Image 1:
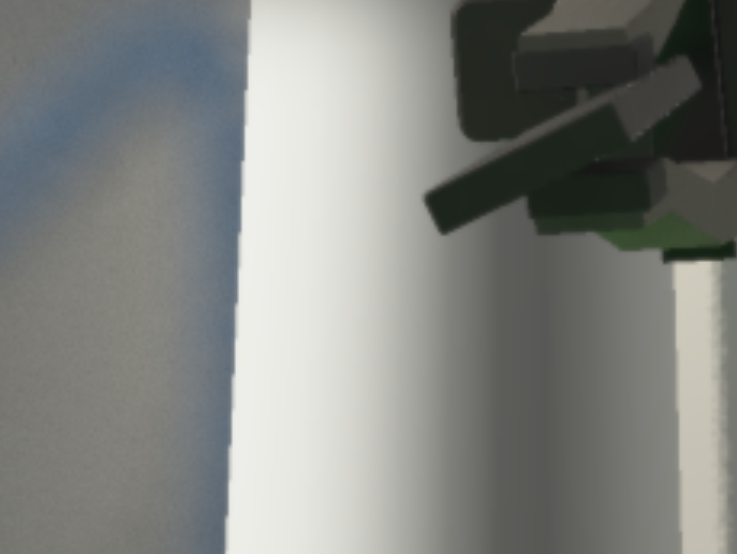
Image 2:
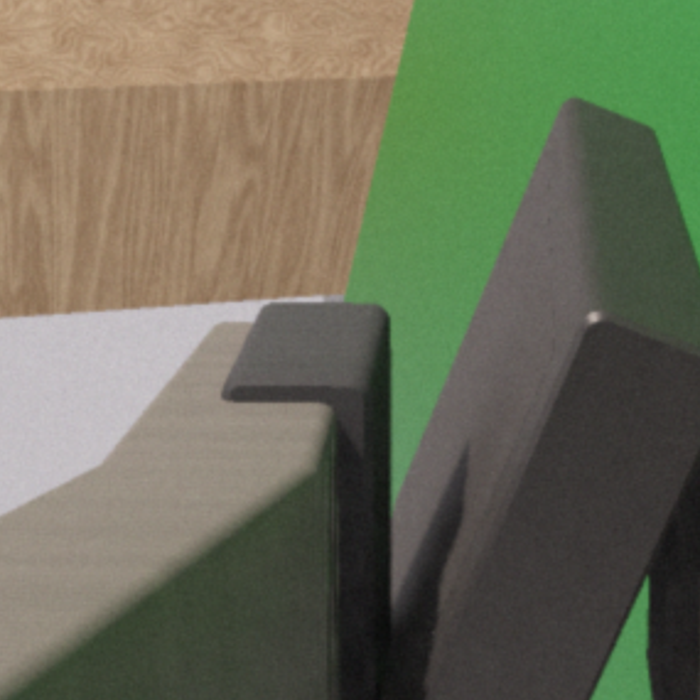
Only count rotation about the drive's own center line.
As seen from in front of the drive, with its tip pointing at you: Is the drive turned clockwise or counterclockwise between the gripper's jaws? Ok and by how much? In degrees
counterclockwise, 22°
